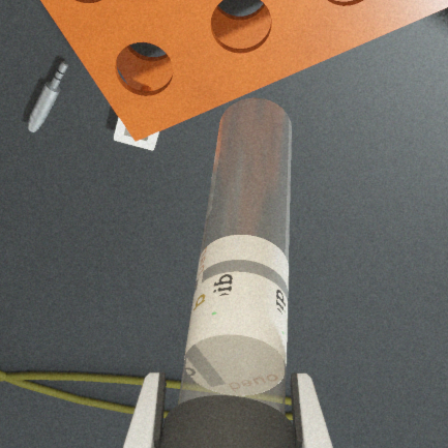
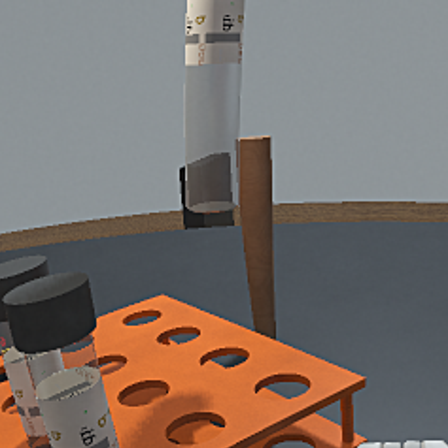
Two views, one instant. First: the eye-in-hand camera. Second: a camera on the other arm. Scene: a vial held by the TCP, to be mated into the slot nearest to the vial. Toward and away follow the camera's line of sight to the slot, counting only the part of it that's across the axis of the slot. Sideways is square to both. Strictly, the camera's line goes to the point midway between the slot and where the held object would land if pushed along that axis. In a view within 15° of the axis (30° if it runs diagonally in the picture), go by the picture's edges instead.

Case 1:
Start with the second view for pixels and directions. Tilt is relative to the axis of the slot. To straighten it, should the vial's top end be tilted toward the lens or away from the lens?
Away from the lens, 4 degrees.
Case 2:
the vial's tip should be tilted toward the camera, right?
yes
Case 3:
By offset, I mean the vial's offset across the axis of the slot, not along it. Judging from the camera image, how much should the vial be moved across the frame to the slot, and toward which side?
2 mm toward the left
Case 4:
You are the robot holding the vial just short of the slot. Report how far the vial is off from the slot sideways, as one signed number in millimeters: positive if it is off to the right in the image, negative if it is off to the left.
+2 mm
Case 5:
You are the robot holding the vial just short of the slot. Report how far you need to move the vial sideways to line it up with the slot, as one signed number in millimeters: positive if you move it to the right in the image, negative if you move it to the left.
-2 mm
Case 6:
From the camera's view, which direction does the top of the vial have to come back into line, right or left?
Left
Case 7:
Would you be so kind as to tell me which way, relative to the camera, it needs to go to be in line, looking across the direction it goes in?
Toward the camera
